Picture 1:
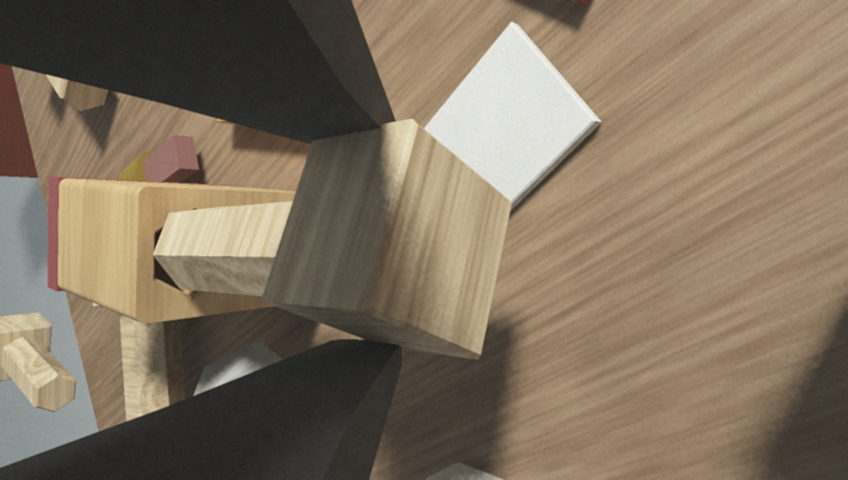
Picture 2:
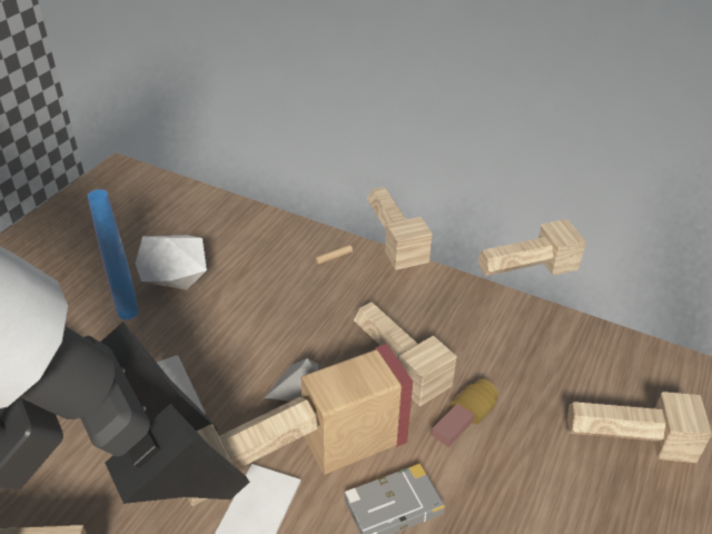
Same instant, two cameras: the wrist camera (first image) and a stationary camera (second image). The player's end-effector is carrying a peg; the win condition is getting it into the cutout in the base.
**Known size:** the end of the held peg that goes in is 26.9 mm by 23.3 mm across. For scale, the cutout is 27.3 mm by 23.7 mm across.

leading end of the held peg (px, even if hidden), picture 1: [193, 247]
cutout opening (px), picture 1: [193, 254]
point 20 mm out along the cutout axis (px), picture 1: [228, 262]
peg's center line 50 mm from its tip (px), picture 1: [293, 247]
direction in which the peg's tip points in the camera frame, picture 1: [-0.76, 0.01, 0.65]
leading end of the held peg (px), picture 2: [309, 412]
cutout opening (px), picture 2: [312, 409]
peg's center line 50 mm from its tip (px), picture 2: [248, 442]
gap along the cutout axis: 3 mm
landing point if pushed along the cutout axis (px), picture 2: [313, 410]
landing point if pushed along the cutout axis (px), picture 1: [188, 246]
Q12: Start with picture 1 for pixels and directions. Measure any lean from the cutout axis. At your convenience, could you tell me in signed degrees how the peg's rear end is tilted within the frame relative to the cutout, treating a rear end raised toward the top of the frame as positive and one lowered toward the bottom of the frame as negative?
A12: +6°
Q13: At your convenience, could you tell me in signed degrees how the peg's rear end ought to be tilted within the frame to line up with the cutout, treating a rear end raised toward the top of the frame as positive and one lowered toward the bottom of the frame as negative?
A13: -6°
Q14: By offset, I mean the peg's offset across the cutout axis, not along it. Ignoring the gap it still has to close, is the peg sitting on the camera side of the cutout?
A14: Yes
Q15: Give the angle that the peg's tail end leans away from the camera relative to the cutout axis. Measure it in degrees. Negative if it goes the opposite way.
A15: -2
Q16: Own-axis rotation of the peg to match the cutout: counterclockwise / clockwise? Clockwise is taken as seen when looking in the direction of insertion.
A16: counterclockwise
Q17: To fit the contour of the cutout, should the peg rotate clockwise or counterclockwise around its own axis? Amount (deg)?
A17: counterclockwise, 23 degrees
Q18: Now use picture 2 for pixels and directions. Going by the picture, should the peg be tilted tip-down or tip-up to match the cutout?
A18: tip-down
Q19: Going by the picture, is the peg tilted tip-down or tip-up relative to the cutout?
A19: tip-up
